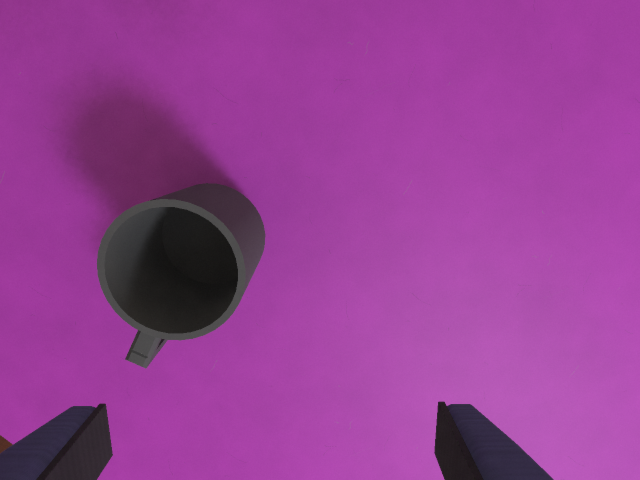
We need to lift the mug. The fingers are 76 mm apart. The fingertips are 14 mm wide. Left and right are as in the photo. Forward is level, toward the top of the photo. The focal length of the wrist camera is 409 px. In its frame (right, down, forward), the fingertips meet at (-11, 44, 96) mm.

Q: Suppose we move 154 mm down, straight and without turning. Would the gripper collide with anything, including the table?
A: No

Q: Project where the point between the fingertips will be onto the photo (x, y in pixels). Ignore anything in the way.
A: (299, 255)

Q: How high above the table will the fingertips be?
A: 23 mm

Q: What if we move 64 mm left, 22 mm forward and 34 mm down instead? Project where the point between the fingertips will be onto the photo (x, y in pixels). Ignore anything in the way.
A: (72, 290)

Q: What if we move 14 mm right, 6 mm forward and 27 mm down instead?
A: (329, 348)

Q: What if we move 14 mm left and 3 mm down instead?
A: (216, 419)

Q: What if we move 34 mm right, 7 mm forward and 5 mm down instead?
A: (416, 389)

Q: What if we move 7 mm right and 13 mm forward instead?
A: (301, 376)
